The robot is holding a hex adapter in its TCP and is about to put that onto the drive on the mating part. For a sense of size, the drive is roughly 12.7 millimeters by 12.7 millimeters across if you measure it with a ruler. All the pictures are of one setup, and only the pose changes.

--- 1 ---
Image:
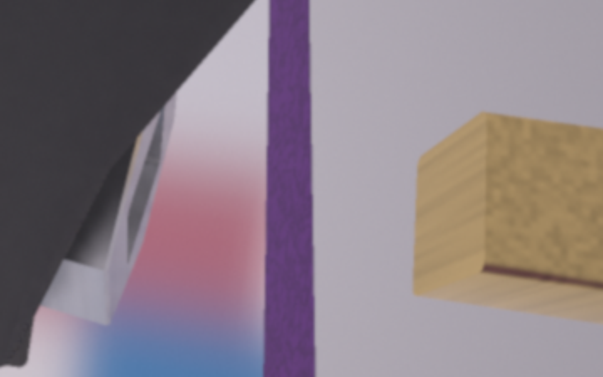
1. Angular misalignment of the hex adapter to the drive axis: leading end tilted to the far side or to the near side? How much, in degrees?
Near side, 11 degrees
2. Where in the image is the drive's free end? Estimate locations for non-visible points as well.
[447, 208]

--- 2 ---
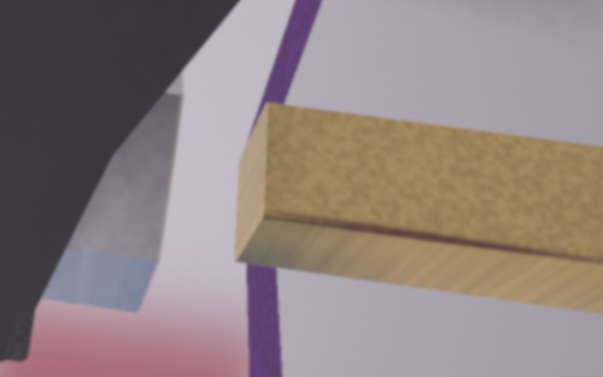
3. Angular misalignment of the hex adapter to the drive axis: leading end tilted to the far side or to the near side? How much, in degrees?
0 degrees
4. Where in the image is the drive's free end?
[250, 184]

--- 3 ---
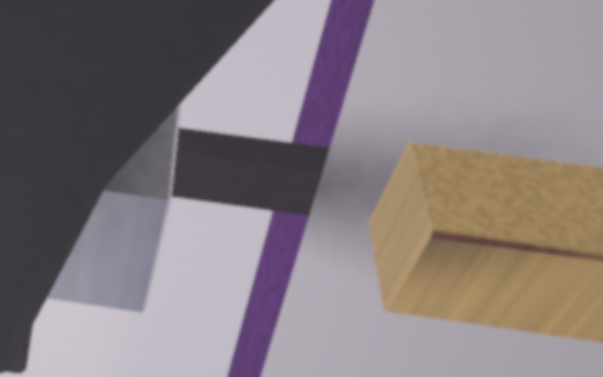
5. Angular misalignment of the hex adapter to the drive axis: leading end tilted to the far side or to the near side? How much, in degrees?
0 degrees
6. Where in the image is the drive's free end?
[397, 226]

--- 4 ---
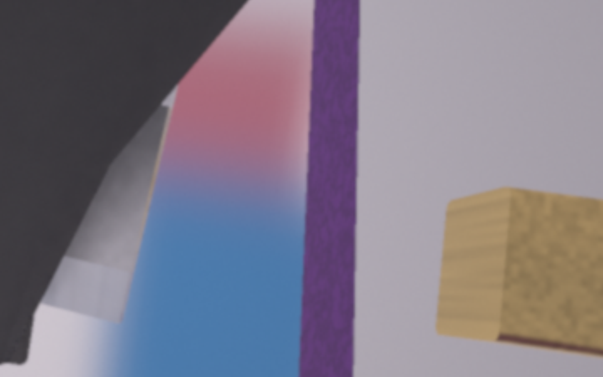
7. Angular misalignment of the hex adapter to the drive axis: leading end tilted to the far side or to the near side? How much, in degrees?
Near side, 4 degrees
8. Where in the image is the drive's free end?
[470, 265]

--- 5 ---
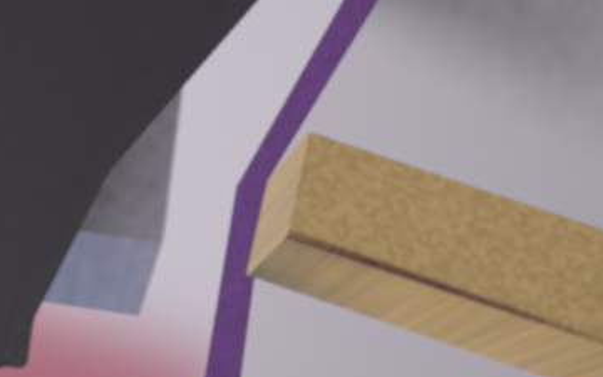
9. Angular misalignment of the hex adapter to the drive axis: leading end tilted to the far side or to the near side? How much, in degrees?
0 degrees
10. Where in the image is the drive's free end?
[276, 205]
